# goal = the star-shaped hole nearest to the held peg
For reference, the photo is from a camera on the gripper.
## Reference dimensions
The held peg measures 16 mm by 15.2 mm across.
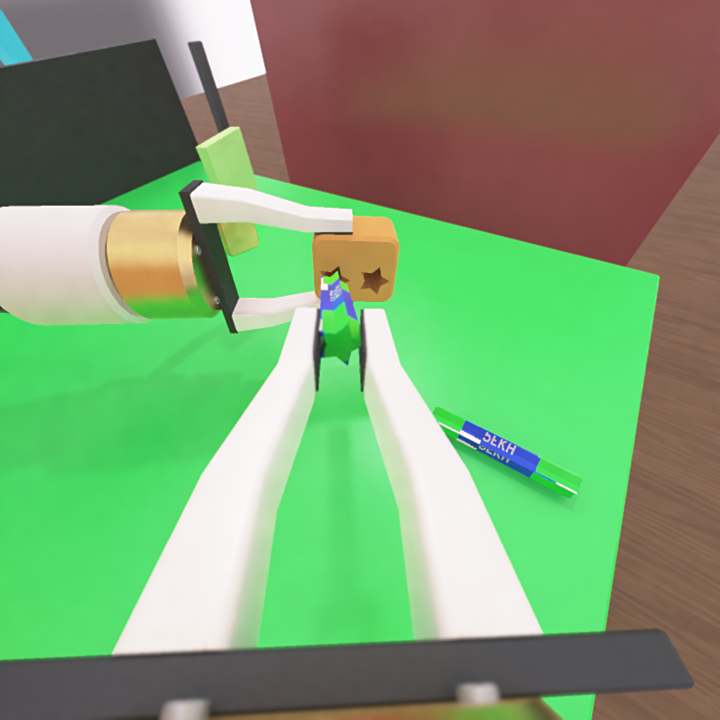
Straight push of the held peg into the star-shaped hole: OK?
No. Tilt the held peg's tail end 19° further from the camera, pivoting on its leading end. Shift the held peg 3.7 mm further from the camera. Then slide it straight in.
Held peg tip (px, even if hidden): (333, 284)
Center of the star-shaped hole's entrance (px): (333, 280)
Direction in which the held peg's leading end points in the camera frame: [-0.10, -0.42, 0.90]
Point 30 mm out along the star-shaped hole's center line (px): (332, 306)
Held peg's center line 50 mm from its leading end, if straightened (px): (330, 337)
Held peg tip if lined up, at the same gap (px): (333, 289)
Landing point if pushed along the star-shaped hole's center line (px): (333, 274)
